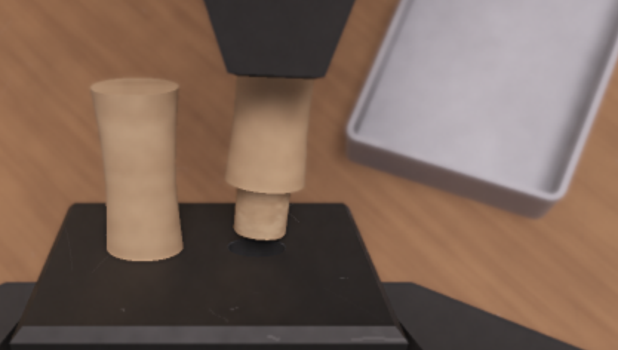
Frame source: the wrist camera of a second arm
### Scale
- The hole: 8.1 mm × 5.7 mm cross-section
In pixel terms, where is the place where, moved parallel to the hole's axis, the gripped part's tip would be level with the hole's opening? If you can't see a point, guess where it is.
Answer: [258, 246]
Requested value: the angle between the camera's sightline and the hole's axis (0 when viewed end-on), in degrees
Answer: 62.9 degrees
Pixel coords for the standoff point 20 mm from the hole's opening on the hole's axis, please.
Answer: [263, 103]
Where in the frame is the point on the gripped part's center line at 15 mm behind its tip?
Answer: [270, 124]
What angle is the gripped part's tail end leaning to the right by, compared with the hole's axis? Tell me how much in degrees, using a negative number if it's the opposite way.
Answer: 2.7
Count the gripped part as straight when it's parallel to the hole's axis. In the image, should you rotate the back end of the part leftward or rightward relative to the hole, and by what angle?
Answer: Leftward, 2.7°
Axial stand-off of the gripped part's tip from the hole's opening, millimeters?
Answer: 2 mm
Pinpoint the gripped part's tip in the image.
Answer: [259, 232]
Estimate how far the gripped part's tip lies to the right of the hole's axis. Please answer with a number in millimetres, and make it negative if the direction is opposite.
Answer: 0
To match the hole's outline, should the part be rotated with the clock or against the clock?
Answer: against
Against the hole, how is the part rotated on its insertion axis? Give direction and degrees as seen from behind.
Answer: Clockwise 9.6°
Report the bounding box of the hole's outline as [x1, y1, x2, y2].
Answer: [228, 238, 284, 256]
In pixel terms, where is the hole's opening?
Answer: [256, 246]
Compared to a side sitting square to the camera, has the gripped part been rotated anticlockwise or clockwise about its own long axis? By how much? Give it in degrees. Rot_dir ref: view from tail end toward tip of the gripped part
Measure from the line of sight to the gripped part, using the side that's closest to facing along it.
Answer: clockwise, 3.4 degrees
